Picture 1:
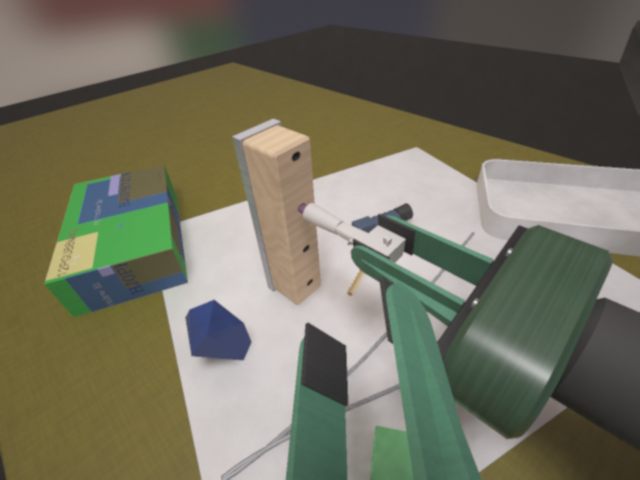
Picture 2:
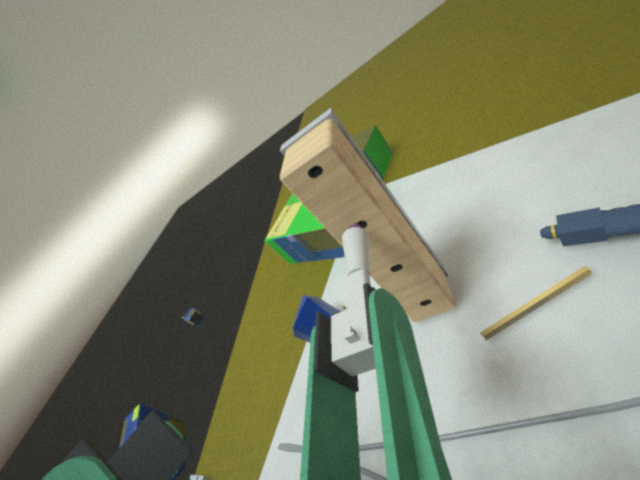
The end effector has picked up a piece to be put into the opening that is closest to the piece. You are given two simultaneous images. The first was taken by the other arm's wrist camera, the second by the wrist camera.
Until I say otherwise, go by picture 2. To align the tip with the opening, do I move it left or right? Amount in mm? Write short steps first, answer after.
Tip at (354, 228), opening at (360, 225)
Gap along the axis ≈ 2.7 mm
Pushed straight in, it lands at (354, 225)
Its miss has a component of 6.1 px left
Scale that way ≈ 1.89 px/mm
Offset = 6.1 / 1.89 = 3.2 mm
=> Right, 3.2 mm
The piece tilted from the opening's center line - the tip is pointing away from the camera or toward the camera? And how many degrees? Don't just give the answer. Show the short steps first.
If it were straight, the piece would be seen about 38° from end-on
It's seen about 38° from end-on
Its rear end leans 38 - 38 = 0°
=> 0 degrees
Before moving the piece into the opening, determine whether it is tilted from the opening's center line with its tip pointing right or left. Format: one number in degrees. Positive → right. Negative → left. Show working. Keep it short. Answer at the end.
Tip at (354, 228)
50 mm back along its center line: (361, 303)
If it were straight, that would be at (361, 303)
The difference has a component of 0.0 px right
At about 2.46 px/mm, that's 0.0 / 2.46 = 0.0 mm
Its rear end leans asin(0.0 / 50) = 0° that way
=> 0
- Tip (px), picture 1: (301, 208)
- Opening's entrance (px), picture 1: (301, 207)
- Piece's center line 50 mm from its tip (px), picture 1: (359, 238)
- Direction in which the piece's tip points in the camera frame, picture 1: [-0.73, -0.42, 0.53]
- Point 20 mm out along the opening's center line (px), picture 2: (363, 250)
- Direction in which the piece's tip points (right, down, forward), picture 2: [0.03, -0.64, 0.77]
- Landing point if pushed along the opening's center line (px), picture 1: (298, 206)
